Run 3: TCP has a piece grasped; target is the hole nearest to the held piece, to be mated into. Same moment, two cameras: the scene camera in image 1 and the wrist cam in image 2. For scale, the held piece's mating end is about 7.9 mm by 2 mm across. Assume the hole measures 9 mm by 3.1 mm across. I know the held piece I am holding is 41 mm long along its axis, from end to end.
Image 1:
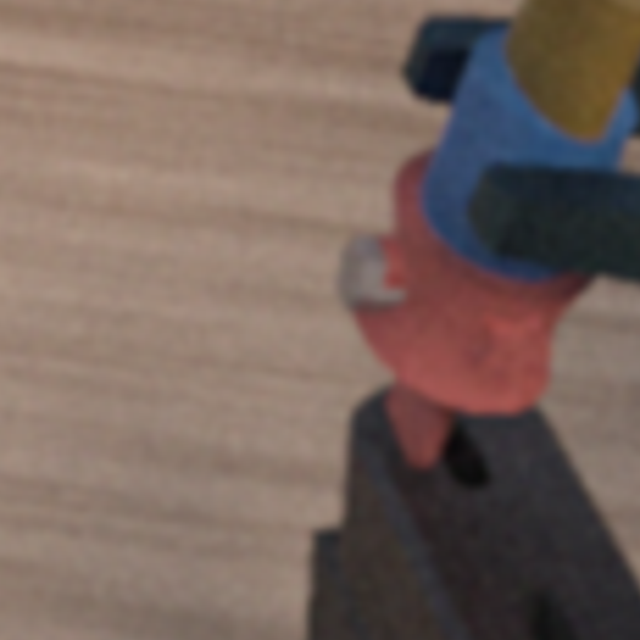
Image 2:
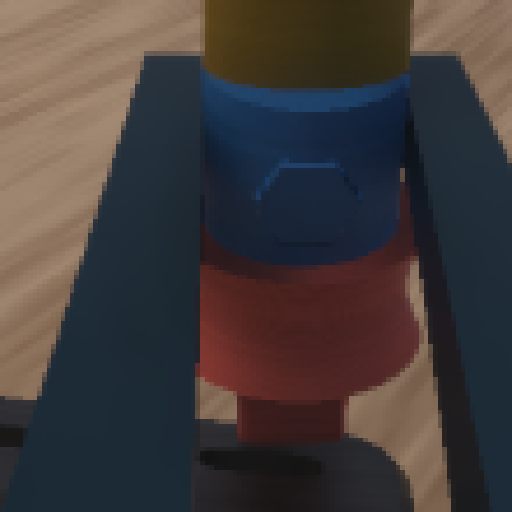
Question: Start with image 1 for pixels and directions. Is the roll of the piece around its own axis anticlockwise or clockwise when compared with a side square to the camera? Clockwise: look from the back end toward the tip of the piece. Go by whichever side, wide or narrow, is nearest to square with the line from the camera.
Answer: Anticlockwise

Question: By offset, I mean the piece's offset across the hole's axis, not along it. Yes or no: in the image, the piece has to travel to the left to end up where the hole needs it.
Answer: No

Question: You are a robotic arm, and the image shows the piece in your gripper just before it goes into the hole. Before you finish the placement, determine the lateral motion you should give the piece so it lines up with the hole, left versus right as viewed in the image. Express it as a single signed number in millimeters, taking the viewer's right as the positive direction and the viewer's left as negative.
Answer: +4 mm

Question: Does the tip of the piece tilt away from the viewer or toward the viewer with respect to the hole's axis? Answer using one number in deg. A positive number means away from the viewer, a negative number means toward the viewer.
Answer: 1

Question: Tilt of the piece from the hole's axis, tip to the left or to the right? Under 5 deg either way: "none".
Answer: Left

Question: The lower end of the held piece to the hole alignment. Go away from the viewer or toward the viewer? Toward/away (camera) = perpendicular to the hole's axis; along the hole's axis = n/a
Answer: Toward

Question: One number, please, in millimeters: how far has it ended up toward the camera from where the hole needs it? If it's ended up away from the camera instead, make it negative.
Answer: -1 mm
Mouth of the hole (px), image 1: (459, 452)
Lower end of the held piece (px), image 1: (408, 433)
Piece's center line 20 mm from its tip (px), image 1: (501, 214)
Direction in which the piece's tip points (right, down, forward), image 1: [-0.31, 0.69, 0.66]
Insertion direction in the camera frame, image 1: [-0.06, 0.75, 0.66]
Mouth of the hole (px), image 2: (261, 462)
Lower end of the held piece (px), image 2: (291, 434)
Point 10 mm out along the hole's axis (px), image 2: (280, 336)
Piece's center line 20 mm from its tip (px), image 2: (301, 207)
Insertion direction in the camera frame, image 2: [-0.10, 0.98, 0.17]
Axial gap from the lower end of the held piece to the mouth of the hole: 1 mm
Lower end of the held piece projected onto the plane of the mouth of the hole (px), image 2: (289, 442)
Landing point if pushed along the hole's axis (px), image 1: (408, 441)

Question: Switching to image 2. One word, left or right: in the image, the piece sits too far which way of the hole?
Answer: right

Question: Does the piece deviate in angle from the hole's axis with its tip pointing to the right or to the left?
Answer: Right
